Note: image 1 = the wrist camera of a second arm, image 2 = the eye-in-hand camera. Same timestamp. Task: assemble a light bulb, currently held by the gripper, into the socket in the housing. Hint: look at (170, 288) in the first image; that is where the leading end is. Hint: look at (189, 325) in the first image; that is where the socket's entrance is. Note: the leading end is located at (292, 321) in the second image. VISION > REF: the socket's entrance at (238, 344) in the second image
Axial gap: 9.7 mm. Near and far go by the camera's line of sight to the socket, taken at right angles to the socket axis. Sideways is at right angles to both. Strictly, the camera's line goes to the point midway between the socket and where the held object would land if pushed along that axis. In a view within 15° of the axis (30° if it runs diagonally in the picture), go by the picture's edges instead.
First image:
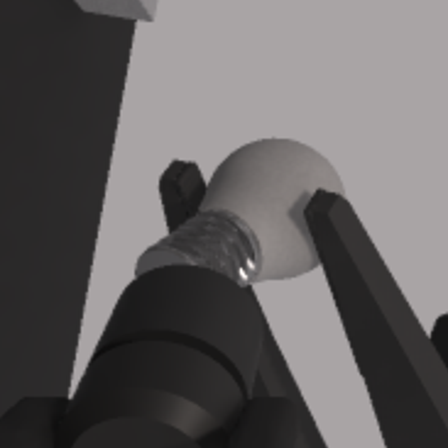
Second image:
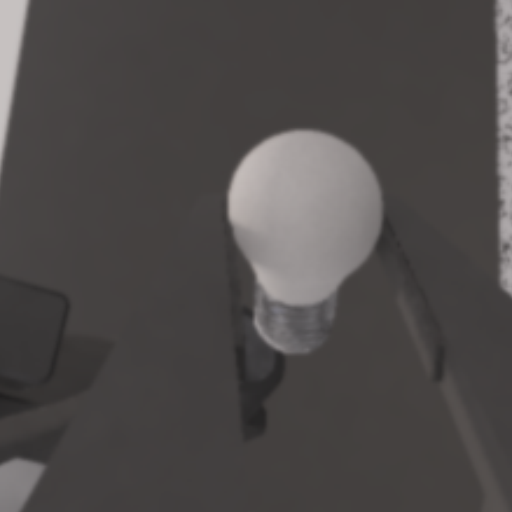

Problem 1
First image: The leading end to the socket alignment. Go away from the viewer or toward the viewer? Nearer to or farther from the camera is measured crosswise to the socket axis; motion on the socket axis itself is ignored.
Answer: toward
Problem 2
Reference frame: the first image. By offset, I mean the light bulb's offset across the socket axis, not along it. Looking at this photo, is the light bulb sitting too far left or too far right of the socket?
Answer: It's sitting too far left.
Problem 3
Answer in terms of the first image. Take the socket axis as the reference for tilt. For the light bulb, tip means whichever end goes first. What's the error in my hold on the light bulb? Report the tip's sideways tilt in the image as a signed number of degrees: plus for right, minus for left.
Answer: -24°
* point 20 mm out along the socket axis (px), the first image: (218, 240)
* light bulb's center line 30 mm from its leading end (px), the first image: (292, 196)
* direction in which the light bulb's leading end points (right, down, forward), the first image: [-0.42, 0.40, -0.81]
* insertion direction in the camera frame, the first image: [0.00, 0.46, -0.89]
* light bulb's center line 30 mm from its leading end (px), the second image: (307, 182)
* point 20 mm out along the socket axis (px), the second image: (299, 266)
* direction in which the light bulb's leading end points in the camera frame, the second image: [0.00, 0.80, 0.60]
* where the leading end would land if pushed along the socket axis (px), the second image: (263, 357)
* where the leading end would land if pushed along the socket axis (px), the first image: (153, 333)
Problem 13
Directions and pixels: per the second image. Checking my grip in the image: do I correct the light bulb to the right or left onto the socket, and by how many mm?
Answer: Left, 4.3 mm
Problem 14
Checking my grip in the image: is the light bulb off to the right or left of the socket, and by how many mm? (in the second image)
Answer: Right, 4.3 mm
